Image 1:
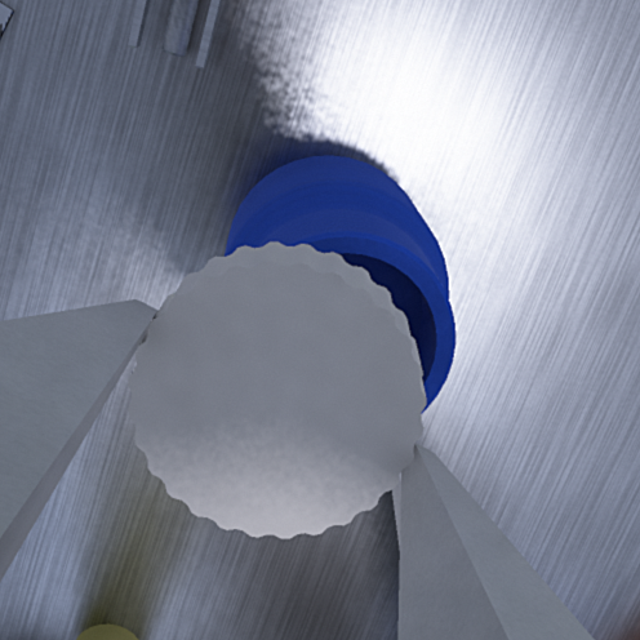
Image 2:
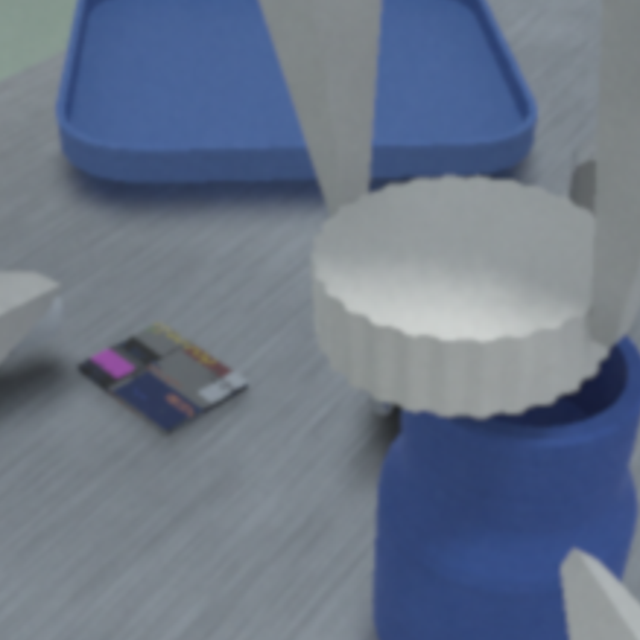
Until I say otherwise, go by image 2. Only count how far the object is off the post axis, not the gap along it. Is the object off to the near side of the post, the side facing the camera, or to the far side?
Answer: near
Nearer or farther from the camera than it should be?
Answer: nearer
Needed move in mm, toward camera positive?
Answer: -2 mm
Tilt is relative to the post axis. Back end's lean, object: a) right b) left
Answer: b
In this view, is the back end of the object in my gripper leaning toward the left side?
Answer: Yes
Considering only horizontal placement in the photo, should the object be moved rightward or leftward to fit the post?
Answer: It should be moved rightward.
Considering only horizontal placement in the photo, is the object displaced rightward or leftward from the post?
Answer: It's displaced leftward.
